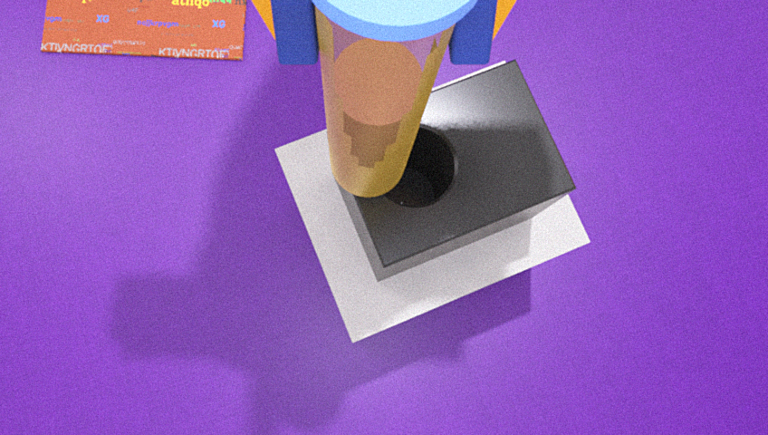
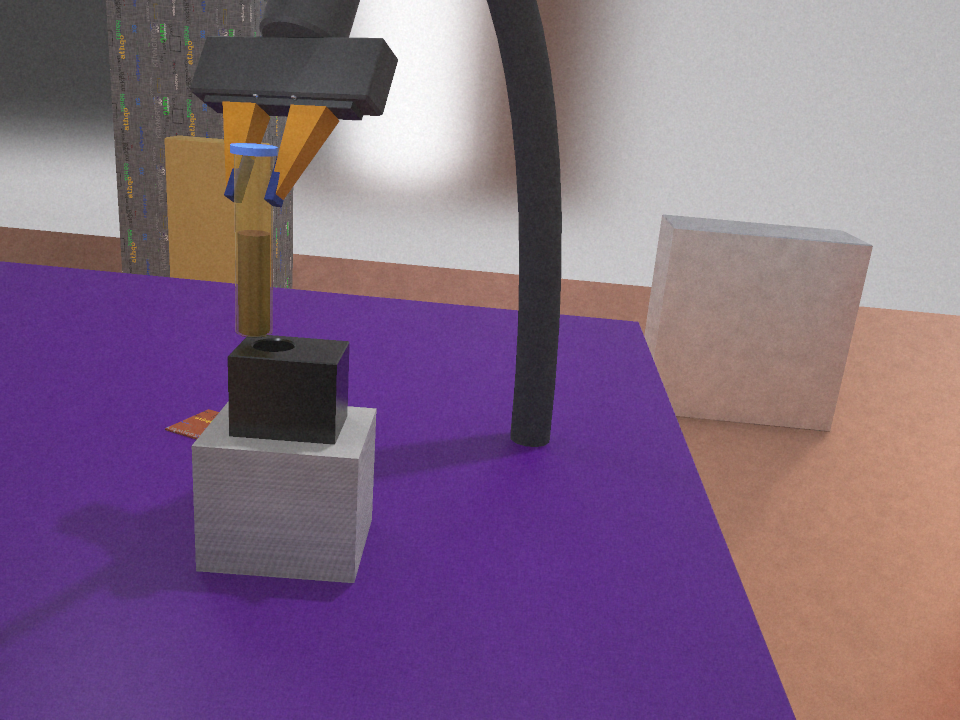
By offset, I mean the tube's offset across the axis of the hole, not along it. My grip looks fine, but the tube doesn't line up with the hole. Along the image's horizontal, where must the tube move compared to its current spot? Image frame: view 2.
To the right of it.
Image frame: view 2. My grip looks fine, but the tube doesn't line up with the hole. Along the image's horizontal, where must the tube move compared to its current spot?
To the right of it.
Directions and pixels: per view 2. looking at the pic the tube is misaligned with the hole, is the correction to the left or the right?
to the right
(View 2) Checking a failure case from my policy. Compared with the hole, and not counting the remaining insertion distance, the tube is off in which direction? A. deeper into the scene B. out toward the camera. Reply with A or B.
A
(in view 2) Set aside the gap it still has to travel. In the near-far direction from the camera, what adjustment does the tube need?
Move it nearer the camera.
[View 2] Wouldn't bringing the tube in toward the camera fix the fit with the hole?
Yes
